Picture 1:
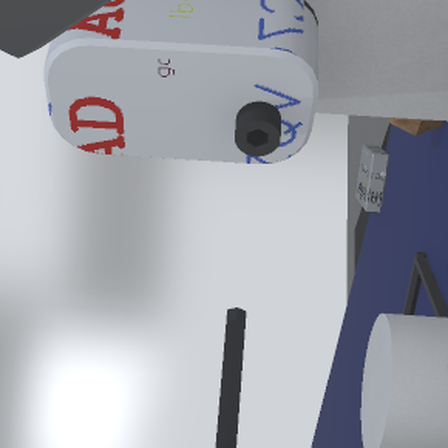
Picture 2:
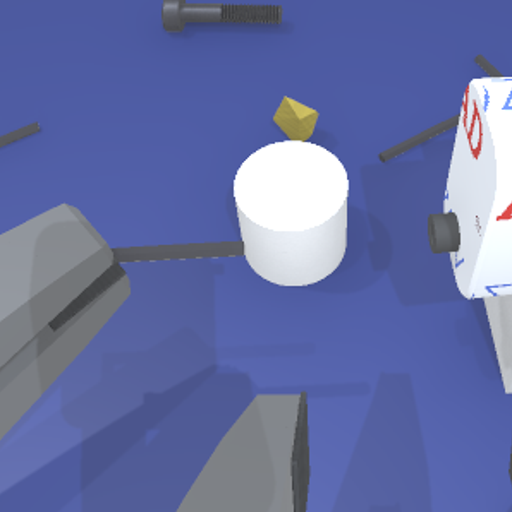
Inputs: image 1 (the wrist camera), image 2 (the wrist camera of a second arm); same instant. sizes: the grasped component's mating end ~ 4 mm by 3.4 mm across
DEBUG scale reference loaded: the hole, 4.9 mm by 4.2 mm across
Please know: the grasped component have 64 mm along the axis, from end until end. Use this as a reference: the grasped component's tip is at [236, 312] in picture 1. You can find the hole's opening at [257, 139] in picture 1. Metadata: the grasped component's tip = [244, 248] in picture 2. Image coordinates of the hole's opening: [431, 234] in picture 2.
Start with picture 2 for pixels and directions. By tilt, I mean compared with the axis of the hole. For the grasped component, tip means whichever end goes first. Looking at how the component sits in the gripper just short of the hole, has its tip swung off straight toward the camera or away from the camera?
Its tip has swung 1.6° toward the camera.
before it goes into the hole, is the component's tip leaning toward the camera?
yes
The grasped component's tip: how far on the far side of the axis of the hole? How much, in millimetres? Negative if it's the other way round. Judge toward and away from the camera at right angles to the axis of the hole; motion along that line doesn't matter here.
-1.7
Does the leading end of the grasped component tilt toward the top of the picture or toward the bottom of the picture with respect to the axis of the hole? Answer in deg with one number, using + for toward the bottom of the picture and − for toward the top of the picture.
3.8
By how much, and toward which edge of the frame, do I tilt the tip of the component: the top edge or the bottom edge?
3.8° toward the top edge
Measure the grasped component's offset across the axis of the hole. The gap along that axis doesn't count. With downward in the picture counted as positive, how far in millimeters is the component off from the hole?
-1.3 mm
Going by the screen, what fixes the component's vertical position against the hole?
Bring it lower
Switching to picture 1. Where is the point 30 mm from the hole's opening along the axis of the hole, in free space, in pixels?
[251, 252]
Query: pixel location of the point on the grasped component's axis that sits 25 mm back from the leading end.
[226, 440]
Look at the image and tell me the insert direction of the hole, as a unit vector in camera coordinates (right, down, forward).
[0.09, -0.86, 0.50]
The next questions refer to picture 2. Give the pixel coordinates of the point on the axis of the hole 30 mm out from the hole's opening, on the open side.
[304, 247]
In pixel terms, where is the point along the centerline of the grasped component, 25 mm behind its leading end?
[137, 254]
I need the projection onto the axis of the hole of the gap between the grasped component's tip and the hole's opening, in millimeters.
43.9 mm
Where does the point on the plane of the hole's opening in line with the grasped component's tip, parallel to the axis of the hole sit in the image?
[432, 228]
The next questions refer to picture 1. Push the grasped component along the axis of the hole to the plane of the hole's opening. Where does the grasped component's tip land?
[247, 139]
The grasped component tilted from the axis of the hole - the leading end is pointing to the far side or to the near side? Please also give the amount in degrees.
Near side, 4.0°
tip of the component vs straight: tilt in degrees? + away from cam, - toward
-4.0°
